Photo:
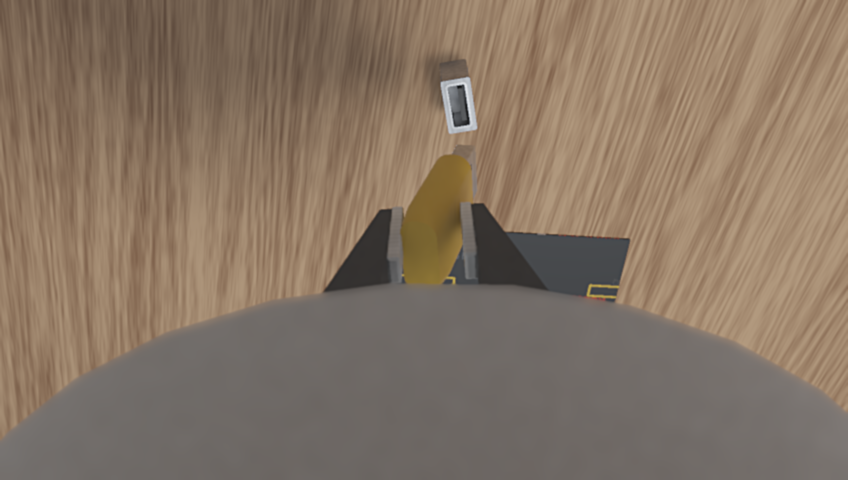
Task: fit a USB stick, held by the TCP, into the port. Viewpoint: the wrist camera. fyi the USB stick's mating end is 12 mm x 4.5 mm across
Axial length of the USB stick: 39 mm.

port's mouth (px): (459, 106)
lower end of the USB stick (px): (467, 167)
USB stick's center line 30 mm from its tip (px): (433, 233)
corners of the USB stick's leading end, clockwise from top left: (456, 144), (475, 144), (477, 191), (459, 189)
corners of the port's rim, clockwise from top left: (447, 86), (464, 83), (470, 125), (453, 127)
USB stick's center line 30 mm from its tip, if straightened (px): (475, 231)
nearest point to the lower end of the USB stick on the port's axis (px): (467, 167)
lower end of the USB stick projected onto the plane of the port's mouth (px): (459, 106)
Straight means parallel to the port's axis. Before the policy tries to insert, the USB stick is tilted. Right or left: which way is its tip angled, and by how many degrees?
Right, 17 degrees
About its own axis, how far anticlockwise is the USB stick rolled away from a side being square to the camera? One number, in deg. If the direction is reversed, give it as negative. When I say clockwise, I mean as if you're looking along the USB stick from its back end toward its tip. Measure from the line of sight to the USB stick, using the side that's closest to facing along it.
27
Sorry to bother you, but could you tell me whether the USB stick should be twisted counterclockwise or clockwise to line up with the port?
Counterclockwise
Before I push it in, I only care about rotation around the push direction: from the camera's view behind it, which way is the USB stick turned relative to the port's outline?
Clockwise
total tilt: 17°
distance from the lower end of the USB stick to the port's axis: 0.1 mm
